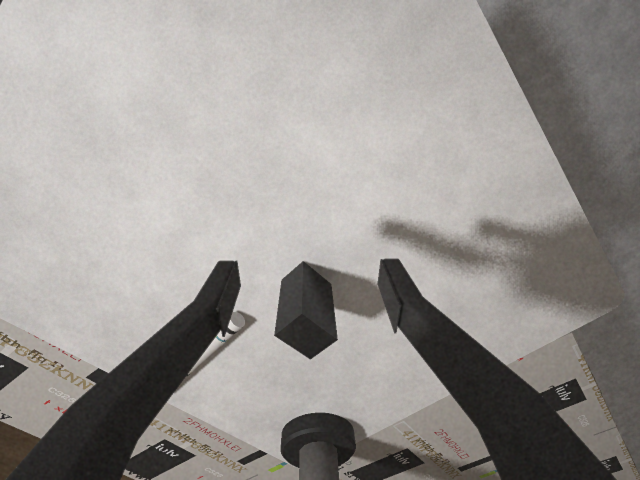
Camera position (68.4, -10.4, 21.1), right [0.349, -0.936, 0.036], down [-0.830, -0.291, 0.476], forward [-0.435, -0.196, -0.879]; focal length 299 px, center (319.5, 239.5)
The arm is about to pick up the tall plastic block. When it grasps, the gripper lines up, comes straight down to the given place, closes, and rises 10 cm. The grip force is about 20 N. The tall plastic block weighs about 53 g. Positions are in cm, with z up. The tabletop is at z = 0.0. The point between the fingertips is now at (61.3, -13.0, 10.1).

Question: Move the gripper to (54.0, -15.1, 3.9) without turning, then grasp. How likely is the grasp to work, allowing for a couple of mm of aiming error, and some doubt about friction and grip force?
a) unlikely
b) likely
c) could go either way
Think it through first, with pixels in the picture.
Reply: Open fingertips: (260, 309) and (343, 307)
Their height above the table: 3.9 cm
Way in: clear.
The fingers overlap it by 2.5 cm from their tips.
Width at the pads: 4.0 cm
Once gripped, the pads press on it about 10° from head-on.
Weight: about 53 g
Center of mass: (306, 306), 0.5 cm horizontally from the middle of where it's gripped
The pads can hold that.
Answer: b

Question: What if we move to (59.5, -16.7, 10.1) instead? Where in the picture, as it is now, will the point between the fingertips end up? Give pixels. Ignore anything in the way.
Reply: (368, 320)

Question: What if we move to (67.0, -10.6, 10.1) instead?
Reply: (298, 123)

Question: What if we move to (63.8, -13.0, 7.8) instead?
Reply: (326, 204)

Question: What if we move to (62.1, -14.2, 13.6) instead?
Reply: (350, 322)

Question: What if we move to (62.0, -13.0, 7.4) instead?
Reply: (313, 231)

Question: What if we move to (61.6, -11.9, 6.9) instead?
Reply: (291, 227)

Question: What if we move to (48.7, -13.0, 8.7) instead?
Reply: (246, 407)

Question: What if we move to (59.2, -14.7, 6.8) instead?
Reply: (324, 275)
